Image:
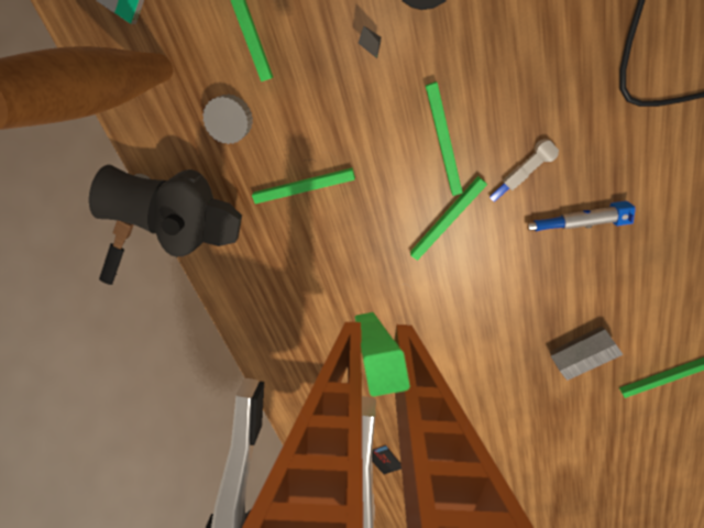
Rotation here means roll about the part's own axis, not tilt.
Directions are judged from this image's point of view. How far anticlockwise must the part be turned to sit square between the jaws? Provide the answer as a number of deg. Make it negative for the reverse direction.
-14
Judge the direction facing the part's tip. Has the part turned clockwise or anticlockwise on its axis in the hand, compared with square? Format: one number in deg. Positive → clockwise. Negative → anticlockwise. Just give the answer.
14
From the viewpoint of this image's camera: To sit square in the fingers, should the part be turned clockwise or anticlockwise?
Clockwise
